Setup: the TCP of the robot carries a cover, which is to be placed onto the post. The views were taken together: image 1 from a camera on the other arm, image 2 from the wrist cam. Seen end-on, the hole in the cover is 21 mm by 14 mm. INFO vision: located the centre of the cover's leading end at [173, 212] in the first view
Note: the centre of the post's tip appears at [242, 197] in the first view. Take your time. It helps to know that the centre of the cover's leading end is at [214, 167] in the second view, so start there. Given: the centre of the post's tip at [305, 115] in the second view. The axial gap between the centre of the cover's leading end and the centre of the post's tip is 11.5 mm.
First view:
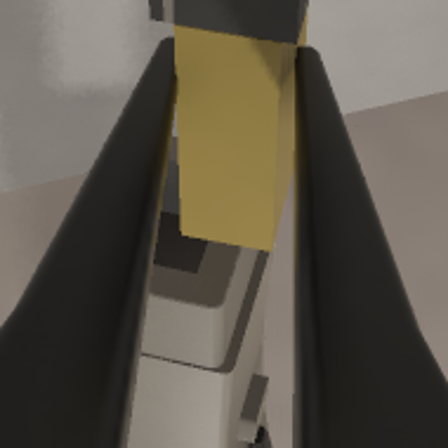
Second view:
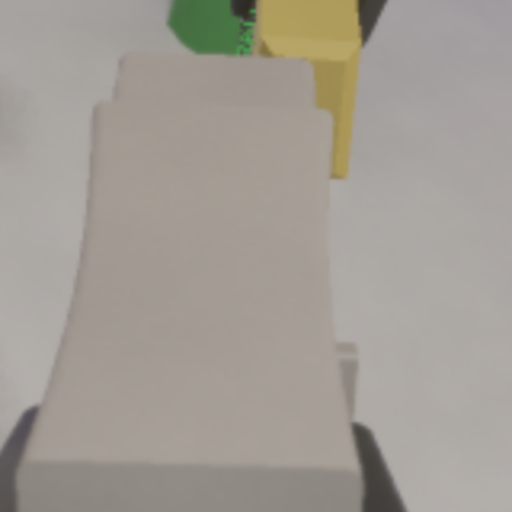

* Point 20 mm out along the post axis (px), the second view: [308, 178]
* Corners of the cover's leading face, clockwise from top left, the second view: [118, 49], [314, 57], [302, 276], [120, 270]
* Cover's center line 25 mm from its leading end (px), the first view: [177, 299]

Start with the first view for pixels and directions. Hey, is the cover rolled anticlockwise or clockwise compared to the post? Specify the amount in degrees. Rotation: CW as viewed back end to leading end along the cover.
2 degrees anticlockwise

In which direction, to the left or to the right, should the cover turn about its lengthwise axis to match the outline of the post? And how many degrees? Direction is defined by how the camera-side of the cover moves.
2 degrees right
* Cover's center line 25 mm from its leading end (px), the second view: [209, 257]

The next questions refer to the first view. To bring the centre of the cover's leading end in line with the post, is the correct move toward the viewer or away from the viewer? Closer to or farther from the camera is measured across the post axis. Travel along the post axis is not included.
Toward

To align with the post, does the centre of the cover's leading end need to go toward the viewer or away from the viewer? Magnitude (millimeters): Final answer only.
6.3 mm toward

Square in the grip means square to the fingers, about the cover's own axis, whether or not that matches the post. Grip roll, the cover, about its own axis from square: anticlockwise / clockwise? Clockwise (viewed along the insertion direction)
Anticlockwise
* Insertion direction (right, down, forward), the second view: [-0.03, -0.53, 0.84]

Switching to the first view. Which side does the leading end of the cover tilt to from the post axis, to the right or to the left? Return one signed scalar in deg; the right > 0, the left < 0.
0

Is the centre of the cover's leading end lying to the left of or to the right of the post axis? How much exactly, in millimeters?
10.8 mm left

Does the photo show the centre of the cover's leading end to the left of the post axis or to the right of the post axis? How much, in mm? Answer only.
10.8 mm left
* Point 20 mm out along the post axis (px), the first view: [240, 273]
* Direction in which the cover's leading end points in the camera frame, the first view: [0.05, -0.73, -0.68]
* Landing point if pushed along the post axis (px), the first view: [171, 167]
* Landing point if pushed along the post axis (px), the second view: [216, 131]
